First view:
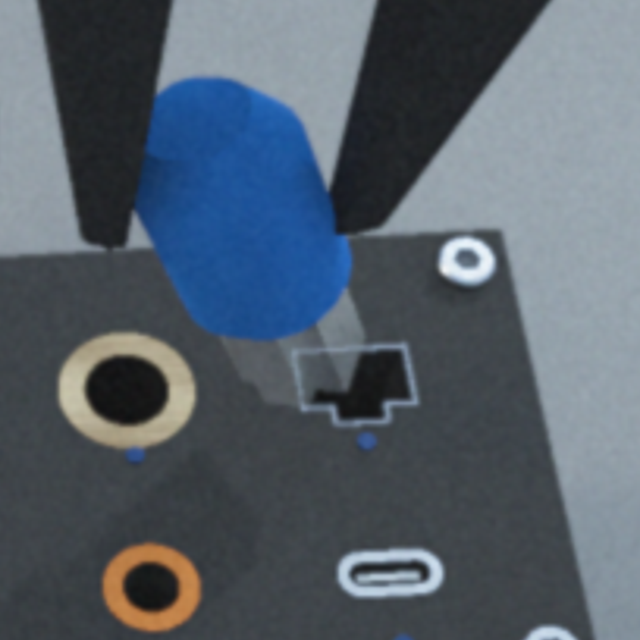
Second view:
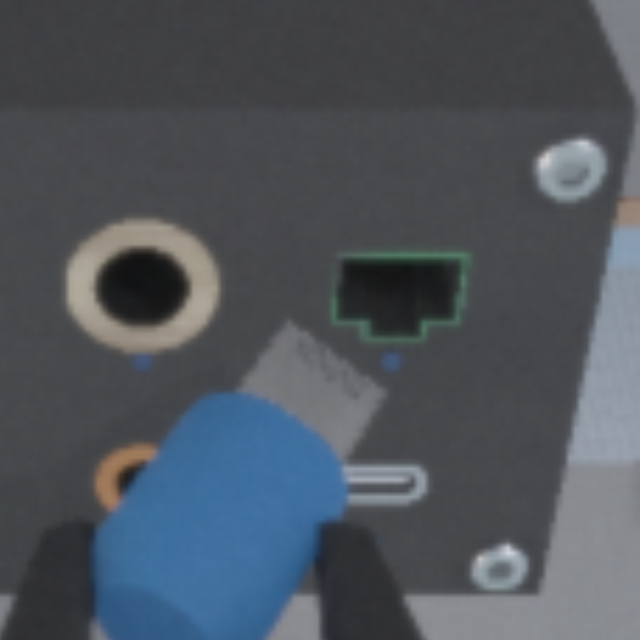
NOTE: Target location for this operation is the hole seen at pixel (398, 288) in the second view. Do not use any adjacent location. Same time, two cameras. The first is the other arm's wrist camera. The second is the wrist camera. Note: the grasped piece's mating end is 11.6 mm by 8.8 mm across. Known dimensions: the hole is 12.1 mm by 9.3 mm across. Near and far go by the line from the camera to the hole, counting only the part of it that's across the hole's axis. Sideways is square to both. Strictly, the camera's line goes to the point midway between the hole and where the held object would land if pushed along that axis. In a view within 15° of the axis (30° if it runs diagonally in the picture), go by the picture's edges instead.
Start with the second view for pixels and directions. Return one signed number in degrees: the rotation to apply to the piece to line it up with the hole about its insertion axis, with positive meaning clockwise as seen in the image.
-27
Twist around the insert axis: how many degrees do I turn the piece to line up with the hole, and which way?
27°, counterclockwise
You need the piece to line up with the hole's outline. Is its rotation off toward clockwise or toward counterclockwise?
It's off toward clockwise.
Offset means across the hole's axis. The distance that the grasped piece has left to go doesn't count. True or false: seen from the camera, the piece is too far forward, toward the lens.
False
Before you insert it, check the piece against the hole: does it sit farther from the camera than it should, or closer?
Farther
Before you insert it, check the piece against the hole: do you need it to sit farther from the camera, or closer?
Closer
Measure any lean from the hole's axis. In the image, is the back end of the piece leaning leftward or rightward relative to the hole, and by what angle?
Leftward, 24°
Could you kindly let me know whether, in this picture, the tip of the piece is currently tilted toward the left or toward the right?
The tip is tilted toward the right.
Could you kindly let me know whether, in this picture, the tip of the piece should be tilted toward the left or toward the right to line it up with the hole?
The tip should be tilted toward the left.
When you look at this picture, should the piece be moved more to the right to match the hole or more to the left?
right
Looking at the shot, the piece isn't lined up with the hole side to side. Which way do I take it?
Right
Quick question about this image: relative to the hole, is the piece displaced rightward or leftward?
It's displaced leftward.
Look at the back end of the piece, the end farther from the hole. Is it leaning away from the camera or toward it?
Toward it
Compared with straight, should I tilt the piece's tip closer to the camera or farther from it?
Closer to the camera.
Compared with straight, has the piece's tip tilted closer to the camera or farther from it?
Farther from the camera.
